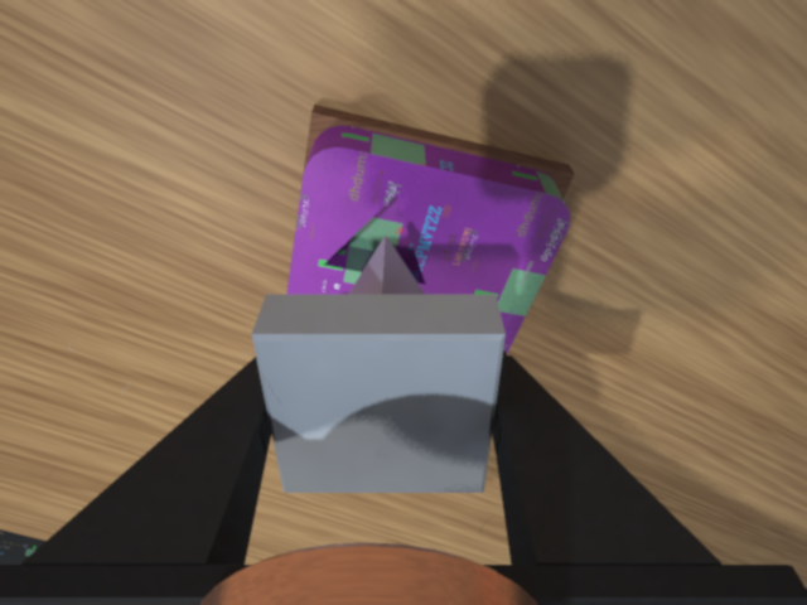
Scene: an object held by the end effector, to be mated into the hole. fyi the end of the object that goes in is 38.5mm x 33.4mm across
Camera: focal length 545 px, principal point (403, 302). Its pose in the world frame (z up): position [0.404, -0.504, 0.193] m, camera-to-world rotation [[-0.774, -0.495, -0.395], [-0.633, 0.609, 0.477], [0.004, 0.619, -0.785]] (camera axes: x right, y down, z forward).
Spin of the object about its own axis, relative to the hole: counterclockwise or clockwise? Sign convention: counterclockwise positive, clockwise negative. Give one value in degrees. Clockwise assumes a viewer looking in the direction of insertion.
13.6

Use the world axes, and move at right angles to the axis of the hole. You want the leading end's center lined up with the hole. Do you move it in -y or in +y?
+y

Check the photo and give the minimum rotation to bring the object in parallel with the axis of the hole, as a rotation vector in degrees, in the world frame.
[-3, -2, 0]

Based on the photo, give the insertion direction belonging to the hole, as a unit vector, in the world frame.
[0.00, 0.00, -1.00]

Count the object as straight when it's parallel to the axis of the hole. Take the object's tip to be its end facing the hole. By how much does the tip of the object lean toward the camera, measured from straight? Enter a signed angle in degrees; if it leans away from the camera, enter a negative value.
-3.5°

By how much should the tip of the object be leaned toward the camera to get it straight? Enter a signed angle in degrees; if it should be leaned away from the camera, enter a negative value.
3.5°

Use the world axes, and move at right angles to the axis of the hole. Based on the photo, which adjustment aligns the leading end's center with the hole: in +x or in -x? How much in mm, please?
0 mm

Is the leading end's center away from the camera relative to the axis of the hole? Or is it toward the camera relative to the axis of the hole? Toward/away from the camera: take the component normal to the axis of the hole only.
Toward

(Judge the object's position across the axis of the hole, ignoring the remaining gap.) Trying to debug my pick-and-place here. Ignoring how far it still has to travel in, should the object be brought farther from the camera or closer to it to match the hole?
Farther

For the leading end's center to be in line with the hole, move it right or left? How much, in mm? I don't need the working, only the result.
2 mm left

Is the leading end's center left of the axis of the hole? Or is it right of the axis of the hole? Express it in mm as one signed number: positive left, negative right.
-2

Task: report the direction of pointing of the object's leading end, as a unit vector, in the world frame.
[-0.04, 0.04, -1.00]

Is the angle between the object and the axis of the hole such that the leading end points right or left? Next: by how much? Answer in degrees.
0.4 degrees right

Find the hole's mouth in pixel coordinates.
(381, 249)

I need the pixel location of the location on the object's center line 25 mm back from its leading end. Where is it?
(384, 349)

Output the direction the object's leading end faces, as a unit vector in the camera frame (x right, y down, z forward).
[0.00, -0.57, 0.82]

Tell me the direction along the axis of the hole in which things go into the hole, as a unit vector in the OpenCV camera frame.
[0.00, -0.62, 0.79]

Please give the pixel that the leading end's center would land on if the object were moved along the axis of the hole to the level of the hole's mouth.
(388, 241)
